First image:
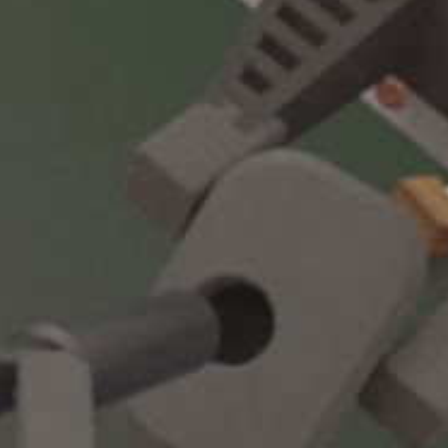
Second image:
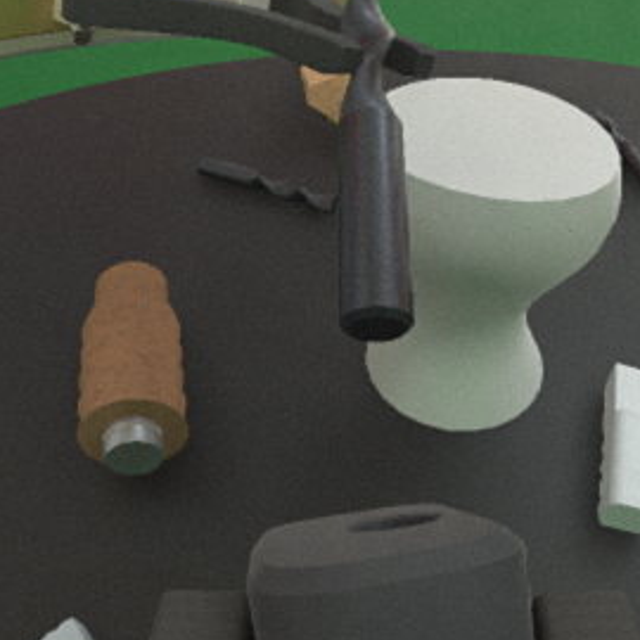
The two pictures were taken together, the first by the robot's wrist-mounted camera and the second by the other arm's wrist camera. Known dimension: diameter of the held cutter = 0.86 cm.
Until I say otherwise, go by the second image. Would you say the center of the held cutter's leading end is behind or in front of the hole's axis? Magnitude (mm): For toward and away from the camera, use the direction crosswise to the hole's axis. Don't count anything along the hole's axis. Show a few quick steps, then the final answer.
Leading end at (377, 330), hole at (393, 521)
Gap along the axis ≈ 21.3 mm
Pushed straight in, it lands at (403, 517)
Its miss has a component of 3.4 px away from the viewer
Scale that way ≈ 1.18 px/mm
Offset = 3.4 / 1.18 = 2.9 mm
=> Behind, 2.9 mm

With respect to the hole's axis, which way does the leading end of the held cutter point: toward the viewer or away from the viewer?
Toward

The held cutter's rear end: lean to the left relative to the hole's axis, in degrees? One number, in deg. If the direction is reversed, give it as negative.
-6
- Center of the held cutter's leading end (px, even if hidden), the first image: (181, 330)
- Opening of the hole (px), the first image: (228, 321)
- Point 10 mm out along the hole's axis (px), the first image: (220, 319)
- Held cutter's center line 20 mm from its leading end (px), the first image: (98, 357)
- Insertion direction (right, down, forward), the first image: [0.27, -0.01, 0.96]
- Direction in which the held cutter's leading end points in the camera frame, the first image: [0.51, -0.15, 0.85]
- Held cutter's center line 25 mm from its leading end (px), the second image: (371, 161)
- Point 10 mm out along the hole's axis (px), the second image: (380, 430)
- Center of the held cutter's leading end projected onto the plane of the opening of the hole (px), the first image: (203, 334)

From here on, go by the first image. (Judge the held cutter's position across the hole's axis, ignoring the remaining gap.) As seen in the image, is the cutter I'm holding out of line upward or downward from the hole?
downward

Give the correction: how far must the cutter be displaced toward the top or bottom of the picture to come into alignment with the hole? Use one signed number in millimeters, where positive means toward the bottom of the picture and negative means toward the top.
-1.4 mm
